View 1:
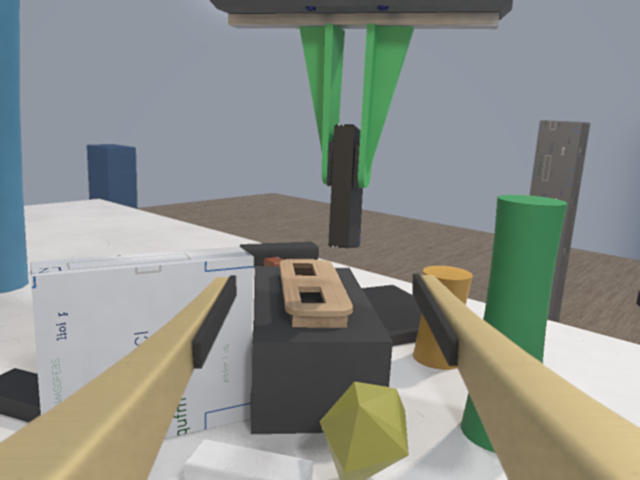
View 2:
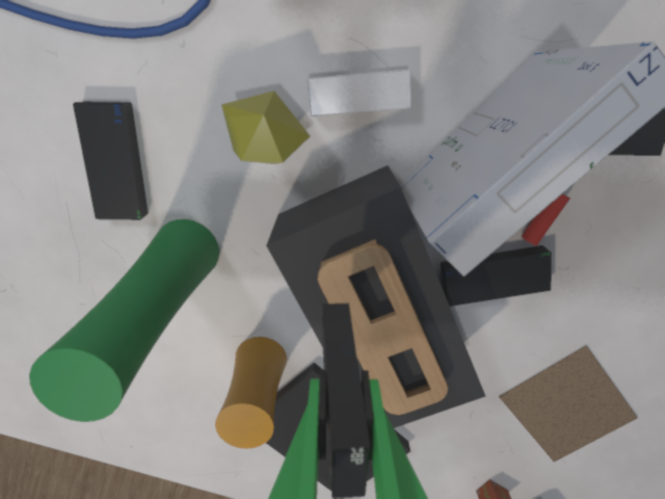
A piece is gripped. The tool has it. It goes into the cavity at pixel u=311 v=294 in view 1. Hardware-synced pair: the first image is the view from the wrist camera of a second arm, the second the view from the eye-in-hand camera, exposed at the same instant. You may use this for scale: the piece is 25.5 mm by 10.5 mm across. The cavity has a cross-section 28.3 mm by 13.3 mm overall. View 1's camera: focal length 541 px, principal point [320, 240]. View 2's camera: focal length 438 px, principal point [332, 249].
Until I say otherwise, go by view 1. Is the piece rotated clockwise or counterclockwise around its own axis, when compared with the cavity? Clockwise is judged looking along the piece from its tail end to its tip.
Clockwise
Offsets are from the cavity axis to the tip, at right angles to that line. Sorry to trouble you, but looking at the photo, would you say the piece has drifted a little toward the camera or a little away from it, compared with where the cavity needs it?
toward
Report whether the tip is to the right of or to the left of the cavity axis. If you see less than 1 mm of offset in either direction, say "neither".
Right
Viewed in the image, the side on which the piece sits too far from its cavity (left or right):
Right
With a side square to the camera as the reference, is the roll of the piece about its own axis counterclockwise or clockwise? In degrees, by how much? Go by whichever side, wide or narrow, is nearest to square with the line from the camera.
Clockwise, 14.9 degrees
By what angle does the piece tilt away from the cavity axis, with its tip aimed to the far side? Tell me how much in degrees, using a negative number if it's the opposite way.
-12.2
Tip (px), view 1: [344, 247]
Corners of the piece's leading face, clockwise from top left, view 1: [330, 247], [342, 246], [358, 247], [346, 248]
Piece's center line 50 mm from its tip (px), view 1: [349, 151]
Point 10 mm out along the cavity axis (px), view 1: [312, 277]
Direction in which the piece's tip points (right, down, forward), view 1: [-0.05, 1.00, 0.02]
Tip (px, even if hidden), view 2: [335, 325]
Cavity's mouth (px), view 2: [372, 295]
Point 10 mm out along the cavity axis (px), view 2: [374, 306]
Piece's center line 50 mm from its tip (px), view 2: [346, 438]
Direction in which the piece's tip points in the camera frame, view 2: [-0.06, -0.56, 0.83]
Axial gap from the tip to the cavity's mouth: 29.4 mm
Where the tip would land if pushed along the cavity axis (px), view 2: [334, 291]
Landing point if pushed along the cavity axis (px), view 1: [341, 300]
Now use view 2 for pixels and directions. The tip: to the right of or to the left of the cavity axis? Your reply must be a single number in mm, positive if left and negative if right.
17.3
